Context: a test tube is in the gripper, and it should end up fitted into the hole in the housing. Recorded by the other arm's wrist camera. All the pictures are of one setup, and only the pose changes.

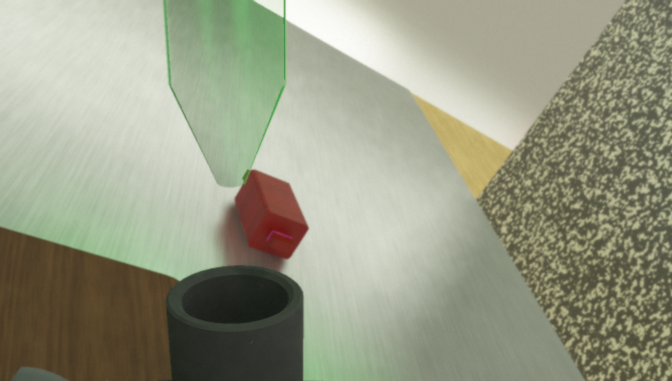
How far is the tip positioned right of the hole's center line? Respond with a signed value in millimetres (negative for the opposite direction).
0.0
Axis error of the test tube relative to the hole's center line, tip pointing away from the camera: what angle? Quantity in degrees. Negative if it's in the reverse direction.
0
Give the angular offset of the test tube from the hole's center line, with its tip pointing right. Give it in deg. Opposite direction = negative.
0
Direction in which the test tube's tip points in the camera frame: [-0.01, 0.92, 0.39]

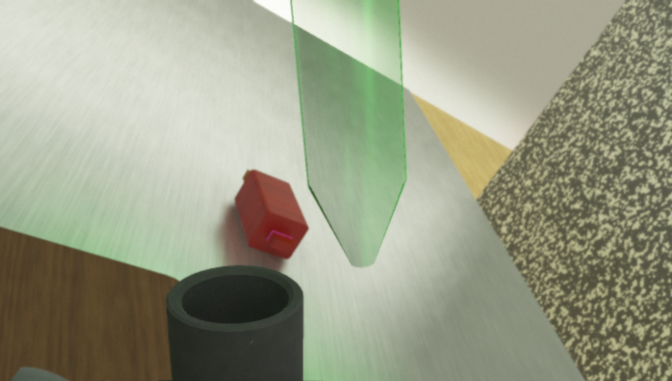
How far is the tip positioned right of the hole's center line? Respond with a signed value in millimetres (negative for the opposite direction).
20.0
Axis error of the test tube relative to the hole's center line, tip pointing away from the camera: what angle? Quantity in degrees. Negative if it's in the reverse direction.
-2
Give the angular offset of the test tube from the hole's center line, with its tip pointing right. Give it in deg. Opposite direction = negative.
6
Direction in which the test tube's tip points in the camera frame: [0.09, 0.93, 0.36]

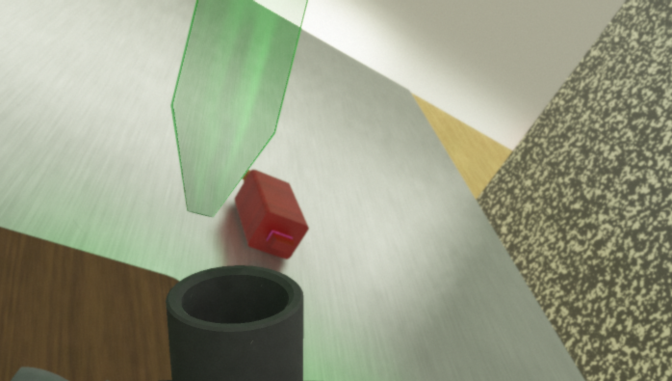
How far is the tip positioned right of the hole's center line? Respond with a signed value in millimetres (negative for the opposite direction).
-4.6
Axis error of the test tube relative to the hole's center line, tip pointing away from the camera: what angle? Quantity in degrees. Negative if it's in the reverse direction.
-20
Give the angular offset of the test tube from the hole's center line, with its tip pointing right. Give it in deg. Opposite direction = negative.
-16
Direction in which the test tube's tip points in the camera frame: [-0.24, 0.97, 0.02]

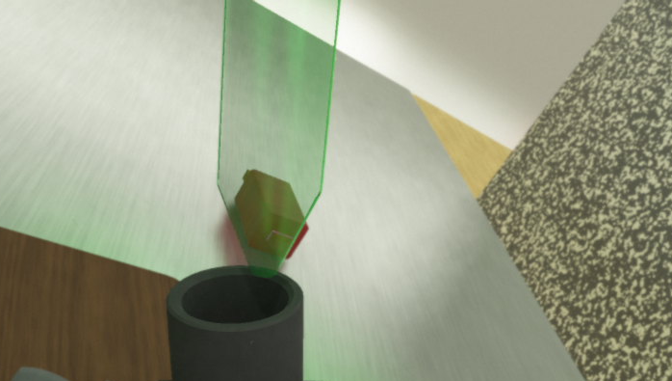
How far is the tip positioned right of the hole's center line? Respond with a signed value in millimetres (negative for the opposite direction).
4.4
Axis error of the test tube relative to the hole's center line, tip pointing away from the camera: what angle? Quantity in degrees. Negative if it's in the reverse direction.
-1
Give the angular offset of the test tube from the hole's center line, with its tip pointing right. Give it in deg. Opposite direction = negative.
-5
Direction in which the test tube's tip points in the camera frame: [-0.08, 0.93, 0.36]

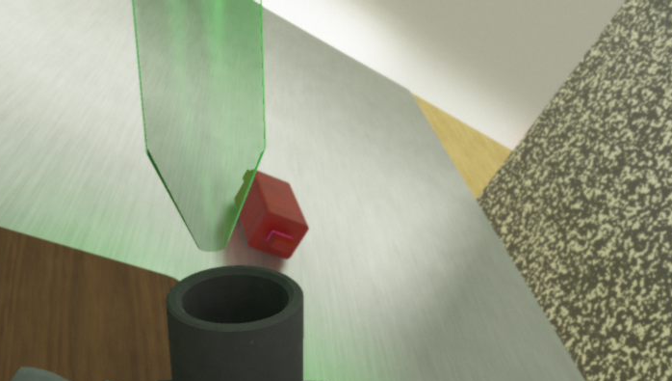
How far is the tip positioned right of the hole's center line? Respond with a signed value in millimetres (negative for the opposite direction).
-3.0
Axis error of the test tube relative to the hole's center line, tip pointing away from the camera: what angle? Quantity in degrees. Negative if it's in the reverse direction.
-1
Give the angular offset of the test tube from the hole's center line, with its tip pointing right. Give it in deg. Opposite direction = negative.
1
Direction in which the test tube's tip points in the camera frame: [0.01, 0.93, 0.38]

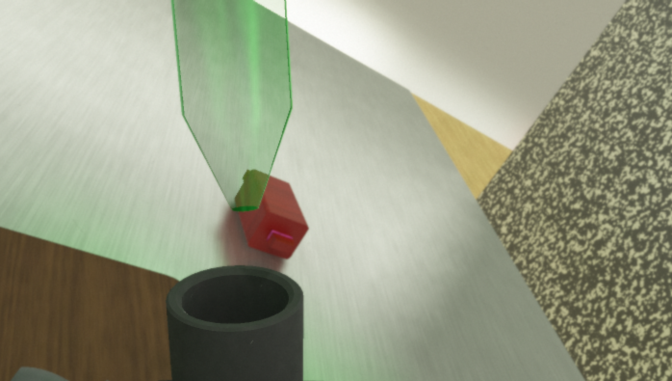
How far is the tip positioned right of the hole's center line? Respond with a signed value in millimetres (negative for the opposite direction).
1.8
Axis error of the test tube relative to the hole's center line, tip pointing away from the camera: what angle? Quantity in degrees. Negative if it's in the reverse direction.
-10
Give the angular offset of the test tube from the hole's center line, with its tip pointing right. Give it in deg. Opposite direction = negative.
3
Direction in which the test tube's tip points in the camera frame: [0.06, 0.97, 0.23]

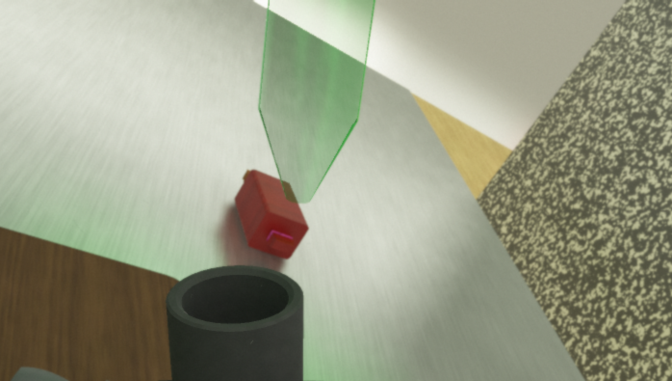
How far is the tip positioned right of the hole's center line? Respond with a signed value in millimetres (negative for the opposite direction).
10.0
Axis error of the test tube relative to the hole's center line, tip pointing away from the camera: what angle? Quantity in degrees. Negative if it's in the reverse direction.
-2
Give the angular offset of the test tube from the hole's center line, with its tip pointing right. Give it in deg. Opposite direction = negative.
-6
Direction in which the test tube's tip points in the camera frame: [-0.11, 0.93, 0.35]

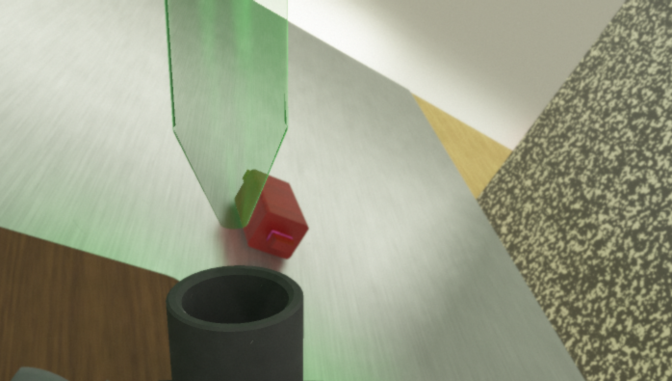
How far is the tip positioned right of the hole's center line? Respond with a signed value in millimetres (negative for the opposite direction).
0.2
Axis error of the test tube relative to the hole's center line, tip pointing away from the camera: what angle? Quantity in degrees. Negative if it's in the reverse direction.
0
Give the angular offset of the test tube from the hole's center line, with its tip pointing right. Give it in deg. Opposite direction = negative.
0
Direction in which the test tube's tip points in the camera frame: [-0.01, 0.92, 0.39]
